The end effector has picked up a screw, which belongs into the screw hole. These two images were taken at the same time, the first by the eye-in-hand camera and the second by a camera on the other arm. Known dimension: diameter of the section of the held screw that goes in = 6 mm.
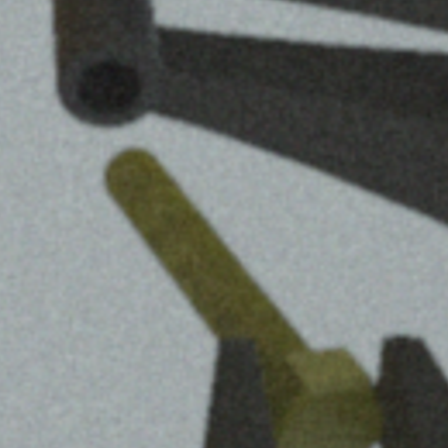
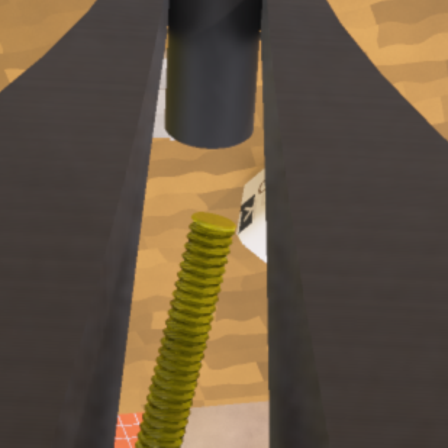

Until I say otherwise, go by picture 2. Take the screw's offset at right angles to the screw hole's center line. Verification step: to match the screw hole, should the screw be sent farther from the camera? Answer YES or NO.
YES
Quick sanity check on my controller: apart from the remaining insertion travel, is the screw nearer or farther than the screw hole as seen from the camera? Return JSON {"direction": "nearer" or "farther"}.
{"direction": "nearer"}
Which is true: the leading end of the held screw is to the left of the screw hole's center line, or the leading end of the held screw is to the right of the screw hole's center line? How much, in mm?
1.3 mm right
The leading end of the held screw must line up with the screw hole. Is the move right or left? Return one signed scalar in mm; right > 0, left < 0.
-1.3
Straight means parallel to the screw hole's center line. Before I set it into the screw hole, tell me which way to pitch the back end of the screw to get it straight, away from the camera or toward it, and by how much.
Away from the camera by 17°
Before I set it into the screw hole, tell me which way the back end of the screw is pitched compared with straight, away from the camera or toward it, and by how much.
Toward the camera by 17°
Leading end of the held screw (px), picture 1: [130, 172]
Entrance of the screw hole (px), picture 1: [110, 87]
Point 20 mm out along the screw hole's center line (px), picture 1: [122, 217]
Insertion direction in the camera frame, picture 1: [-0.01, -0.55, 0.83]
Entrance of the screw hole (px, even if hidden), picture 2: [208, 129]
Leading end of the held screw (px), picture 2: [214, 219]
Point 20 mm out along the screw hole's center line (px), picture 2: [201, 268]
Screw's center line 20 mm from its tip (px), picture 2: [176, 371]
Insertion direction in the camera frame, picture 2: [0.05, -0.94, -0.33]
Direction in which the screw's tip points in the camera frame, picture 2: [0.24, -0.97, -0.05]
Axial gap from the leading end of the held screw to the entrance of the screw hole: 11.6 mm
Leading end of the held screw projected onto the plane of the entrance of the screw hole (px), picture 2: [219, 135]
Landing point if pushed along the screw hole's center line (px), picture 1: [122, 99]
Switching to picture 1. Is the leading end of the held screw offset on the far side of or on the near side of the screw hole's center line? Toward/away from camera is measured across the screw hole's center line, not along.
Far side
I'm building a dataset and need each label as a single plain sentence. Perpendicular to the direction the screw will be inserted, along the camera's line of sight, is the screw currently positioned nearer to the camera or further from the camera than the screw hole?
It is positioned further from the camera.
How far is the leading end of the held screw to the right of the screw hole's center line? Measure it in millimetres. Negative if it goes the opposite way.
1.1
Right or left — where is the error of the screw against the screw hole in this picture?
Right
